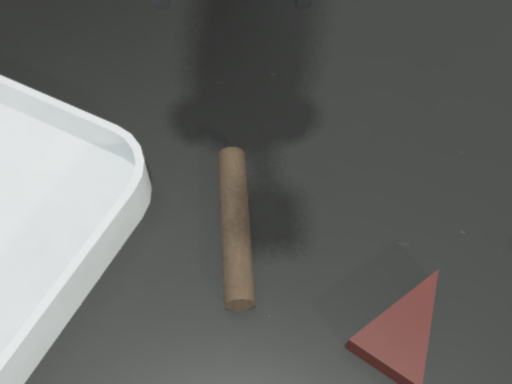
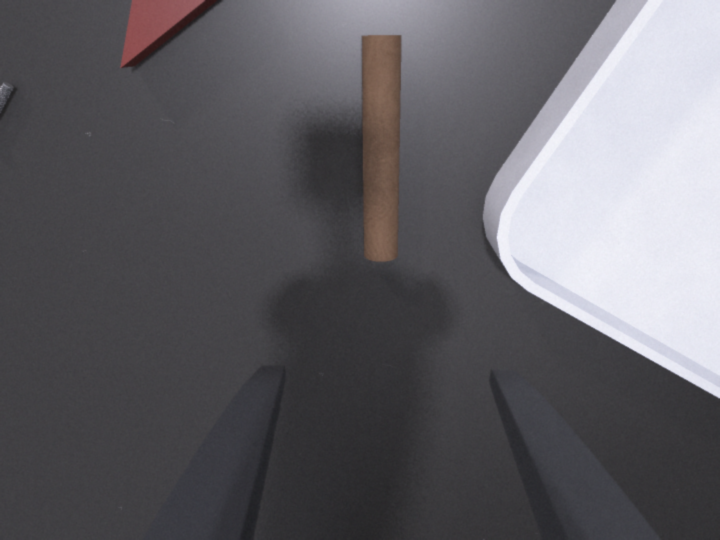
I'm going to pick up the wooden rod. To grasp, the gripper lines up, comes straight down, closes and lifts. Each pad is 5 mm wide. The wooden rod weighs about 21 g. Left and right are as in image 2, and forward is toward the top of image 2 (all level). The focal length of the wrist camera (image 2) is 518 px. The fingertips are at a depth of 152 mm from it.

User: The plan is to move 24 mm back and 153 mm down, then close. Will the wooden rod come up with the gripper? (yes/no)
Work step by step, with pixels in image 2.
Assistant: Open fingertips: [322, 252] and [425, 254]
Their height above the table: 10 mm
Way in: clear.
The fingers overlap it by 10 mm from their tips.
Width at the pads: 18 mm
Once gripped, the pads press on it about 5° from head-on.
Weight: about 21 g
Center of mass: [381, 154], 58 mm horizontally from the middle of where it's gripped
The pads can hold that.
Answer: yes
